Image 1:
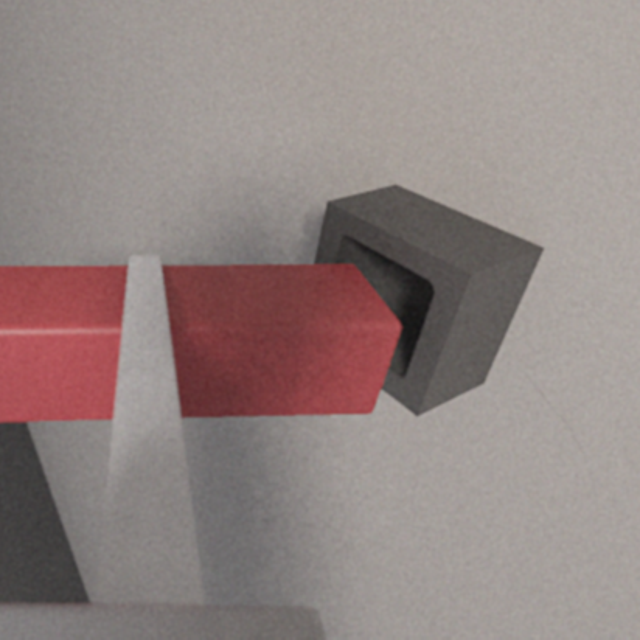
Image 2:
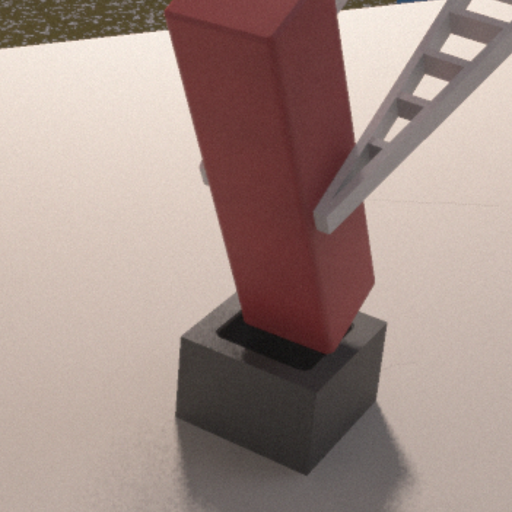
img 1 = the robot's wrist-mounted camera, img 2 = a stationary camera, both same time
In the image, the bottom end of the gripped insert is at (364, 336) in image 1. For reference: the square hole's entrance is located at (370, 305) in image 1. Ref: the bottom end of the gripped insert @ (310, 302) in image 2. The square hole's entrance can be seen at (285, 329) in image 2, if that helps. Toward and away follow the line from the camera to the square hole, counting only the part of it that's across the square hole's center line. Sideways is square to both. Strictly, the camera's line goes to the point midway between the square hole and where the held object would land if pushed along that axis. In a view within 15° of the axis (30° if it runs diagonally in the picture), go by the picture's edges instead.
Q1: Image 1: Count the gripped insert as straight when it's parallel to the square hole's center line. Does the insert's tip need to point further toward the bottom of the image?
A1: No

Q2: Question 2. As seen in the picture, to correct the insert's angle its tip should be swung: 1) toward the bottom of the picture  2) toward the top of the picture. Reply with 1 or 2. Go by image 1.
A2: 2

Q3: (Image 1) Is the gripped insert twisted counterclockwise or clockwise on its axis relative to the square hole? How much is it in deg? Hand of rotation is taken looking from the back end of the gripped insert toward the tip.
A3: 0 deg

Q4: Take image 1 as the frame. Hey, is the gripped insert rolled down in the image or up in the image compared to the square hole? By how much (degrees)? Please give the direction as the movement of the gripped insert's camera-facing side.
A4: 0 deg

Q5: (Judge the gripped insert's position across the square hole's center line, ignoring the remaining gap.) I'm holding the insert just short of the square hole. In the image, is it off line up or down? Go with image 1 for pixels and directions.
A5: down

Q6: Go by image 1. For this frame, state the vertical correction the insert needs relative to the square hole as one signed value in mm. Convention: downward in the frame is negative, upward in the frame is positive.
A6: +7.6 mm

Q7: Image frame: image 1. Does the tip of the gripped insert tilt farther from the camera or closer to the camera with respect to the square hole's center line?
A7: Closer

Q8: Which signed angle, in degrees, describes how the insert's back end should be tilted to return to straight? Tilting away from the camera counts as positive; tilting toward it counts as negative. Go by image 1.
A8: -17°

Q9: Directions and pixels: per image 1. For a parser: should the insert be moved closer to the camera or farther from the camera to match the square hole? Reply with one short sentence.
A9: It should be moved farther from the camera.

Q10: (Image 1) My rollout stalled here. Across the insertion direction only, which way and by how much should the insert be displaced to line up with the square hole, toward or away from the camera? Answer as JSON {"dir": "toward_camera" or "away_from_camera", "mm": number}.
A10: {"dir": "away_from_camera", "mm": 1.0}

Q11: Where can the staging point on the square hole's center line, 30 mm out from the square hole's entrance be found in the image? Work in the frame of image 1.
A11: (292, 333)

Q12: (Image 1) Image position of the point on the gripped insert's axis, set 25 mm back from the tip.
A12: (277, 337)

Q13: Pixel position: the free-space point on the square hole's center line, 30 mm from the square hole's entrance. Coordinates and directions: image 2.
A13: (294, 245)

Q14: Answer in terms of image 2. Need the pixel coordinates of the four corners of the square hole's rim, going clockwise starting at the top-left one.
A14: (214, 333), (267, 290), (355, 324), (306, 371)

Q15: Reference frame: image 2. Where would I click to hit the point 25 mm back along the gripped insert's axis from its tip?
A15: (300, 252)

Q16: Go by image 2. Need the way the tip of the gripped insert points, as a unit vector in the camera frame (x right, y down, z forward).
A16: [0.17, 0.69, 0.70]

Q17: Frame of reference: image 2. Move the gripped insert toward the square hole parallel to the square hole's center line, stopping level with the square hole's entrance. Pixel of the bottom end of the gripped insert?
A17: (307, 324)

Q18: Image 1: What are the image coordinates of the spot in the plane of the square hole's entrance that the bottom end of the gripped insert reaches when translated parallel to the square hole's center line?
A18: (384, 328)

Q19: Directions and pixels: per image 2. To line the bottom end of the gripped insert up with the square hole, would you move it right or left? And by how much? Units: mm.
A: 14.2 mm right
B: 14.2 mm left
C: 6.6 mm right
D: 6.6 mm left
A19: D

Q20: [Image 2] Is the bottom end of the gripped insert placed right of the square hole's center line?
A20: Yes
